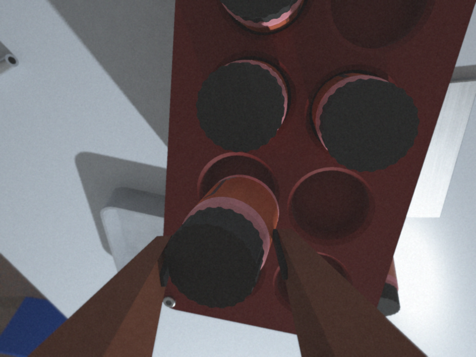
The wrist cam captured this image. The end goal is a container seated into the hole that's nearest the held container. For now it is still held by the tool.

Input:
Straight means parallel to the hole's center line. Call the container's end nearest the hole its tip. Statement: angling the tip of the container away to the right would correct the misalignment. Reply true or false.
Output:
false
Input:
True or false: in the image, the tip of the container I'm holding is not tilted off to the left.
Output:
True
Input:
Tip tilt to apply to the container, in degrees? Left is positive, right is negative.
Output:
+5°
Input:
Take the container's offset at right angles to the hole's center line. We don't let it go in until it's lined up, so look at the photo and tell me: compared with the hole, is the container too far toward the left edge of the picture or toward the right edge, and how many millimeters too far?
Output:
Toward the right edge, 4 mm
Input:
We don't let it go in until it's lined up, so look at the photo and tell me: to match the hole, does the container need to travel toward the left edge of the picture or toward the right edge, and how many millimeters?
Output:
Toward the left edge, 4 mm
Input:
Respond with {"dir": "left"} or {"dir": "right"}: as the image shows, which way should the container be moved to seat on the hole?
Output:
{"dir": "left"}
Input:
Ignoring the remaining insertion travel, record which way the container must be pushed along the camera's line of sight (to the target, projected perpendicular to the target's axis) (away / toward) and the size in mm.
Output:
Toward, 1 mm
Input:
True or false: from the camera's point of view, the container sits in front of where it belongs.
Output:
False
